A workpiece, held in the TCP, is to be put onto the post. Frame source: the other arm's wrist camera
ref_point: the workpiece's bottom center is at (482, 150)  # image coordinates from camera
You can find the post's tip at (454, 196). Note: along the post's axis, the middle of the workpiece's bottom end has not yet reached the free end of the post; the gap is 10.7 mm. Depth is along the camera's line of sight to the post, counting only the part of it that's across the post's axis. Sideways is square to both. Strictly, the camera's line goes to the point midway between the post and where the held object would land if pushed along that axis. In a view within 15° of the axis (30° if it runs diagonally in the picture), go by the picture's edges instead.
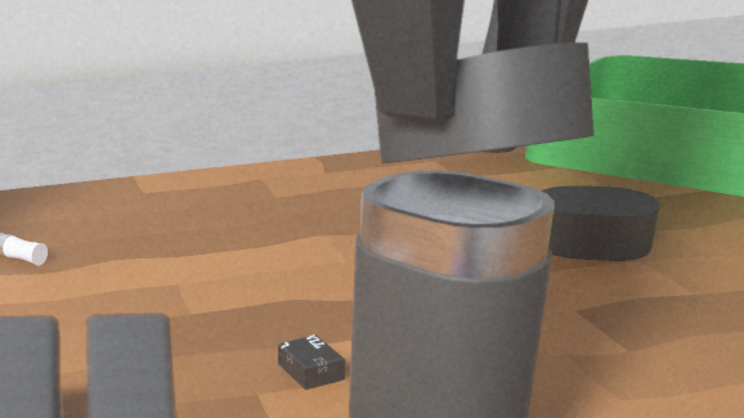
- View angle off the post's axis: 71°
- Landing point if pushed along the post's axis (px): (478, 190)
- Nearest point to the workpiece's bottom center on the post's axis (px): (457, 155)
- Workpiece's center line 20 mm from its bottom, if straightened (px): (490, 70)
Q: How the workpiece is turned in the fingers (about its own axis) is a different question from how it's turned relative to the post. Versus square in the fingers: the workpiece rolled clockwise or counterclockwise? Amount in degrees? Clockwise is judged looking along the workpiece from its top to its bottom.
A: Counterclockwise, 1°
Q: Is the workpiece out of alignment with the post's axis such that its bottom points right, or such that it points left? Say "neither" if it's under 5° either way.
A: Right
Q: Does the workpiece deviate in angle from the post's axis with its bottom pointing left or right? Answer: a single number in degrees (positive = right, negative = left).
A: 10
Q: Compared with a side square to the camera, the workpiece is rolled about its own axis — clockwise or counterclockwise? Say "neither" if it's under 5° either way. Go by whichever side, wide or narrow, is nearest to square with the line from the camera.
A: Clockwise
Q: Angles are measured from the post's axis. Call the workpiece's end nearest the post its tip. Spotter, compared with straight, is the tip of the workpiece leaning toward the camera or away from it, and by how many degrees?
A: Toward the camera, 16°
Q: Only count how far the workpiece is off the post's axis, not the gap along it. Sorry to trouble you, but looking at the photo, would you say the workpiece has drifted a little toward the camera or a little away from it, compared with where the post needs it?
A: away
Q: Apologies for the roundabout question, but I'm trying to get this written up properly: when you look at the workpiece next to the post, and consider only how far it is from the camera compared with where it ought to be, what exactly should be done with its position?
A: Move it closer to the camera
